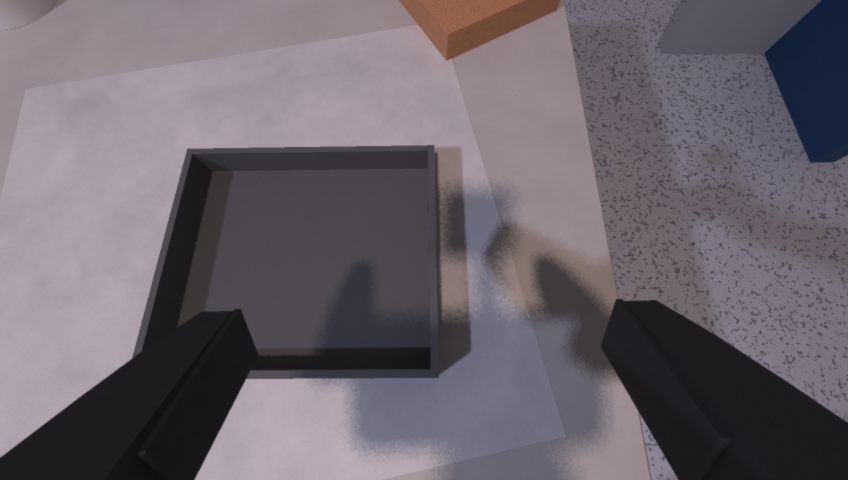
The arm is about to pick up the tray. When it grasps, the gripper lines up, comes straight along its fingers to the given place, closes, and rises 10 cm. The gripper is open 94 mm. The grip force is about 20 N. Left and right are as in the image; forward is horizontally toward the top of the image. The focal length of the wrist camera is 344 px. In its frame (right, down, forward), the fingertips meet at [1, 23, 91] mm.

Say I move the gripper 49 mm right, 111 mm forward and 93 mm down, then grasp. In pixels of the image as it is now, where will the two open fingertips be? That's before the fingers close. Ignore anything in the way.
[431, 160] and [582, 156]

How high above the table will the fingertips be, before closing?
23 mm

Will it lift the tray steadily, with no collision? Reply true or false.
false

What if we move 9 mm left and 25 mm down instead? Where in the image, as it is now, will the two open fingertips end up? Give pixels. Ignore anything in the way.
[260, 338] and [542, 331]

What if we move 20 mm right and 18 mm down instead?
[341, 336] and [641, 329]

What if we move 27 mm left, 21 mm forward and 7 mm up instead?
[148, 247] and [502, 238]

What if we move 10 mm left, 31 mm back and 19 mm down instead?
[230, 448] and [558, 440]

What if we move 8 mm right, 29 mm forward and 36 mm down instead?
[328, 264] and [570, 257]

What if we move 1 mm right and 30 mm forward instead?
[271, 225] and [591, 216]

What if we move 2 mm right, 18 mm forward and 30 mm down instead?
[305, 289] and [564, 282]
